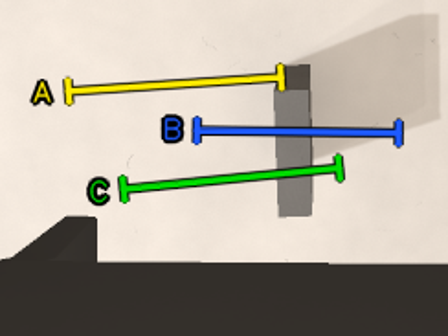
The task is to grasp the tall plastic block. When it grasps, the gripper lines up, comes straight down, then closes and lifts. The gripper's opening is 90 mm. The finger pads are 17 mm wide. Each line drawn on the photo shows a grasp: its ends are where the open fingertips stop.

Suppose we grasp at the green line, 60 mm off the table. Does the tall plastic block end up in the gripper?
No
